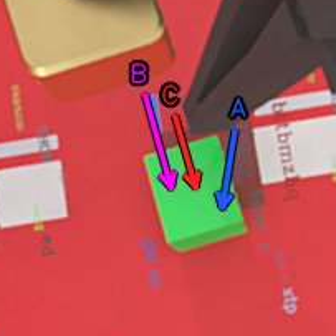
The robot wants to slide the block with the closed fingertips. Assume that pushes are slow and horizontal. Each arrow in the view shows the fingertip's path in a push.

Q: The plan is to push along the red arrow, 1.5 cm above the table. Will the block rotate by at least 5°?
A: No.
